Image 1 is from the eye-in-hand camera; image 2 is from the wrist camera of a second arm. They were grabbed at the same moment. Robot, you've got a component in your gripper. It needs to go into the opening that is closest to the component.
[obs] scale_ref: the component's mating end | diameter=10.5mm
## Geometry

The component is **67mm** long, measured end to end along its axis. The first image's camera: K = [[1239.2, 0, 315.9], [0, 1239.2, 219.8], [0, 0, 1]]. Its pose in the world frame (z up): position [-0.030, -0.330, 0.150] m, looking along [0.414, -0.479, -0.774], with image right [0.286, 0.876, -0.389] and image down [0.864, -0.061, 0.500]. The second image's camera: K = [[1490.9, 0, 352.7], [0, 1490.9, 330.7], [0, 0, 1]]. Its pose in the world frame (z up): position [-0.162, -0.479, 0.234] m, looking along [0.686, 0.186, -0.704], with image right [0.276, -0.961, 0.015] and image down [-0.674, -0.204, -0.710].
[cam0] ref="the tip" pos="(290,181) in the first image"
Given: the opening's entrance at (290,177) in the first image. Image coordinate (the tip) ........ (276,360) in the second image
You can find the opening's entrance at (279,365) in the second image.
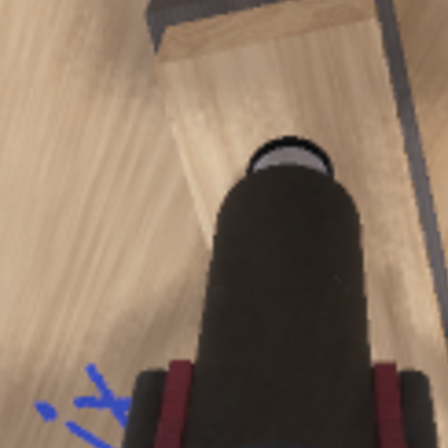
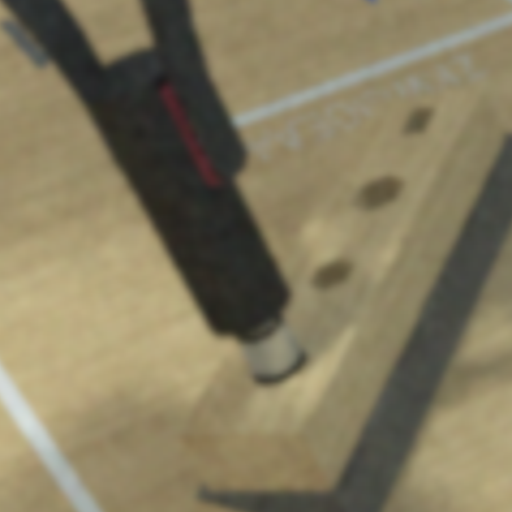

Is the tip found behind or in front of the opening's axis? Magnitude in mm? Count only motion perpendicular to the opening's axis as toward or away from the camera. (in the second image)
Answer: 0.0 mm
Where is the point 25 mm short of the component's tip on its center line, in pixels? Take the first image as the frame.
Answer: (286,277)
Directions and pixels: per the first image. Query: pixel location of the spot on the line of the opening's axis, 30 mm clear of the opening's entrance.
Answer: (286,293)
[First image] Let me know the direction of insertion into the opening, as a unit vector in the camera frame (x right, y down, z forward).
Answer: [0.00, -0.46, 0.89]
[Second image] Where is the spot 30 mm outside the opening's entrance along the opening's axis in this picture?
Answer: (216,246)
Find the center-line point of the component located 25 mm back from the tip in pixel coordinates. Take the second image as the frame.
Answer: (224,261)
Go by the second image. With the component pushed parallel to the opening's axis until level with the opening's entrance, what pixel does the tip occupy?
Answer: (279,365)
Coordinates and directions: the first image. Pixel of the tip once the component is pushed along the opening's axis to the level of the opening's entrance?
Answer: (290,177)
